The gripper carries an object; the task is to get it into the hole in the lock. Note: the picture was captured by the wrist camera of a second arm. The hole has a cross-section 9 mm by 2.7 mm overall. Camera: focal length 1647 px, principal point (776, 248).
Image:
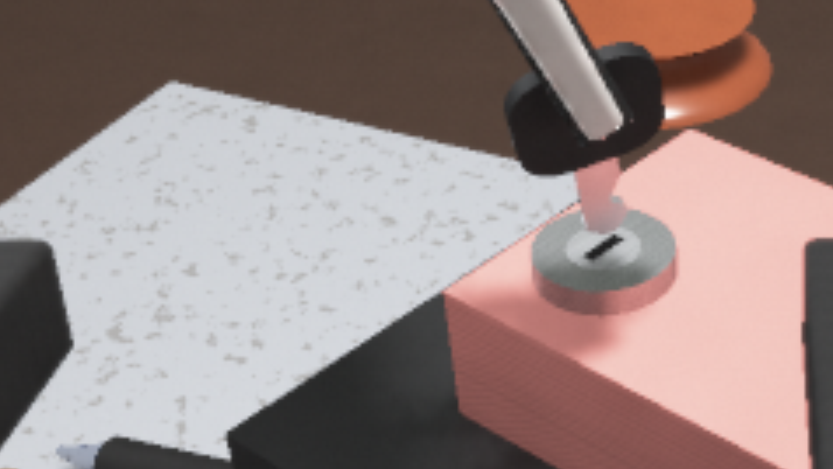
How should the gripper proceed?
Tilt the object's rear end 4 deg to the right and 22 deg away from the viewer, pivoting on its lower end. Twist it 31 deg anticlockwise, as seen from its rear end. Move the object 1.1 mm to the left and 4.9 mm away from the viewer. Then guide it straight in.
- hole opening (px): (603, 247)
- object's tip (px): (608, 228)
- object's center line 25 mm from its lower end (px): (593, 149)
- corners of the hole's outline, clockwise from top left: (582, 256), (613, 234), (624, 239), (593, 261)
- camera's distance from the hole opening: 31.4 cm
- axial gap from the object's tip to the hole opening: 7.8 mm
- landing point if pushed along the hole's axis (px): (610, 262)
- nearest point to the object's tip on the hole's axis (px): (601, 213)
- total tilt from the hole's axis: 22 deg
